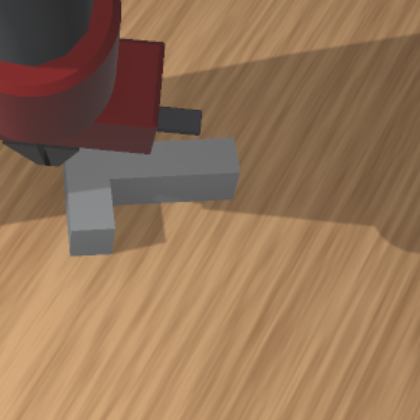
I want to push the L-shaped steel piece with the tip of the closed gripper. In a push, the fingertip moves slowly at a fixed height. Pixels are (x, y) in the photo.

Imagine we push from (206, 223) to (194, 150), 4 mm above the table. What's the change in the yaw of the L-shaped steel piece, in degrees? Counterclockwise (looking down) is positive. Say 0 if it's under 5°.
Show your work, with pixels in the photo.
In the photo, it goes mostly up.
The center of mass is at (134, 183). Projected to the push's height, it's at (133, 193).
The push's line passes right of the center of mass.
Pushing up, right of the center of mass, turns it counterclockwise.
Answer: 35
